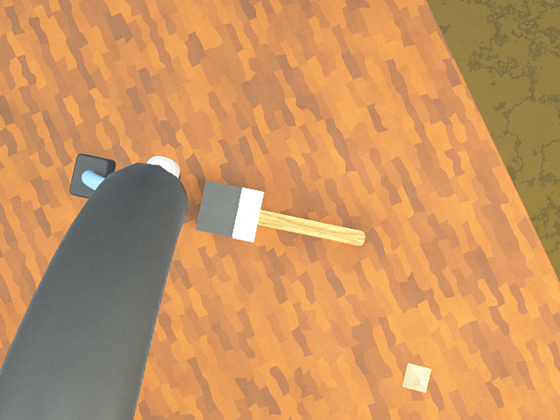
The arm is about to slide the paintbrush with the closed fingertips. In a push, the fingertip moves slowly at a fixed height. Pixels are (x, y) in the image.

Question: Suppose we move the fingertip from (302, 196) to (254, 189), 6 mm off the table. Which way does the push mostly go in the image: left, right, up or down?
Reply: left

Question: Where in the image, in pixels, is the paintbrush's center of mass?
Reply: (259, 217)

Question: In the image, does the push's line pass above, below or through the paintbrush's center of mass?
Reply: Above it

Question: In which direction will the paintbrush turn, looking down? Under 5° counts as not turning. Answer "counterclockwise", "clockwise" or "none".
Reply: counterclockwise
